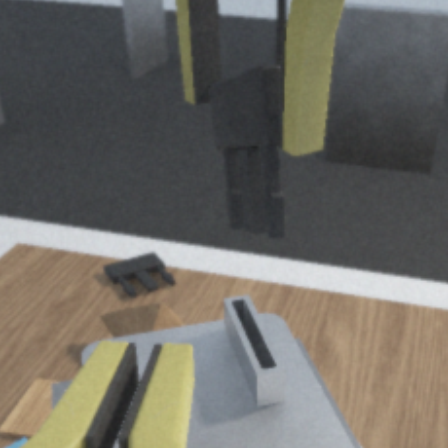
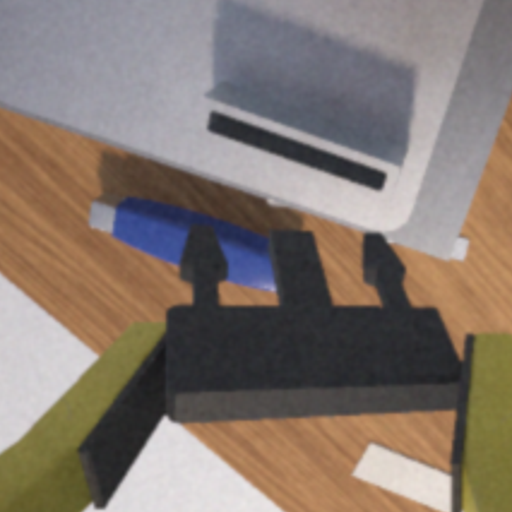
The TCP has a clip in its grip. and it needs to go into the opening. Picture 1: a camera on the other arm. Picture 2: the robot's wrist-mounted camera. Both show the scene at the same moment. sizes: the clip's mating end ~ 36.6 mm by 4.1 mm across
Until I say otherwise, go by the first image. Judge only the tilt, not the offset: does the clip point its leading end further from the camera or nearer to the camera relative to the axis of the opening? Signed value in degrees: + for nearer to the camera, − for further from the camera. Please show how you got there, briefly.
If it were straight, the clip would be seen about 62° from end-on
It's seen about 83° from end-on
Its rear end leans 83 - 62 = 21° further from the camera, so its leading end points nearer to the camera
Answer: 21
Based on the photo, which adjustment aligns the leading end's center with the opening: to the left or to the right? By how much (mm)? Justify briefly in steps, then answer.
Leading end at (255, 232), opening at (252, 331)
Gap along the axis ≈ 31.1 mm
Pushed straight in, it lands at (256, 317)
Its miss has a component of 4.0 px to the right
Scale that way ≈ 3.1 px/mm
Offset = 4.0 / 3.1 = 1.3 mm
Answer: Left, 1.3 mm
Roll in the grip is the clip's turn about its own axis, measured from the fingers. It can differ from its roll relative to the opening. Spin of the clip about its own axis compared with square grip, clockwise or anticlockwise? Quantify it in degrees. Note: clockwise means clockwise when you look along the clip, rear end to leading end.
Clockwise, 13°
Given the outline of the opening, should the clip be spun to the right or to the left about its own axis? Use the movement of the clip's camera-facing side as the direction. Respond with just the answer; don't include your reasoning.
Left
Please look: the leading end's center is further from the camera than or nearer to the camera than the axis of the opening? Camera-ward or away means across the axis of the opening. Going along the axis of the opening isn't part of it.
Further
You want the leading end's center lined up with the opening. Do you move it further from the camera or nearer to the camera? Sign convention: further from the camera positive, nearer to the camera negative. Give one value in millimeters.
-7.6
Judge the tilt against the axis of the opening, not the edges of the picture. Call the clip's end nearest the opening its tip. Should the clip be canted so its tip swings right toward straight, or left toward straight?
Left
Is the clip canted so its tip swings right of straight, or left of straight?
Right
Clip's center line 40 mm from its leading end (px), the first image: (242, 88)
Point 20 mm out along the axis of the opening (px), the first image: (251, 278)
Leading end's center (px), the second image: (290, 238)
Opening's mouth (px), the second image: (298, 152)
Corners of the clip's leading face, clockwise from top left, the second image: (189, 223), (383, 232), (380, 251), (189, 245)
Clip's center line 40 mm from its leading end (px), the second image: (324, 386)
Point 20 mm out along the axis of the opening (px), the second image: (272, 186)
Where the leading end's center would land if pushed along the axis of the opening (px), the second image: (327, 177)
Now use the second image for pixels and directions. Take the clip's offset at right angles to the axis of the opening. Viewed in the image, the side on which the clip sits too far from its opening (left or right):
Right
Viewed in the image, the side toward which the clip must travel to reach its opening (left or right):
Left
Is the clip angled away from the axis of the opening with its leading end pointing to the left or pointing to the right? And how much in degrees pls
Left, 19°
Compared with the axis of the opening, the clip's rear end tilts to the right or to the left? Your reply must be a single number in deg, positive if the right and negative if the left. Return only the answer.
19
